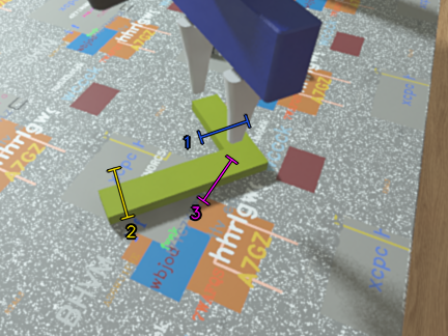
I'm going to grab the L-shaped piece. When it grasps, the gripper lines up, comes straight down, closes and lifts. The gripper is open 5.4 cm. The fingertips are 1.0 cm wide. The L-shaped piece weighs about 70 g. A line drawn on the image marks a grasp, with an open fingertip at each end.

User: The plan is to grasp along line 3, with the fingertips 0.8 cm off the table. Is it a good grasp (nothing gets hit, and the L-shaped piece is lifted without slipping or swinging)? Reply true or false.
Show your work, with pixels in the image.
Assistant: Open fingertips: (203, 200) and (231, 159)
Way in: a finger hits the L-shaped piece at (237, 156).
Answer: false
